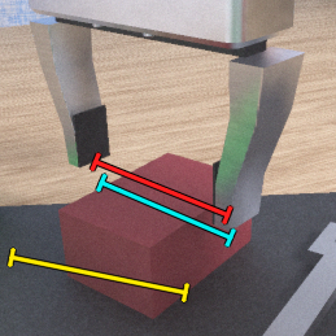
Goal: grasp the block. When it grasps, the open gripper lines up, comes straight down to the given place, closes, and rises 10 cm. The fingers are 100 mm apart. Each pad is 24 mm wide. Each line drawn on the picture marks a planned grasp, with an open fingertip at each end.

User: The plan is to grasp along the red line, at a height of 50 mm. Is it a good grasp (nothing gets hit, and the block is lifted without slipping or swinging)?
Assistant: No
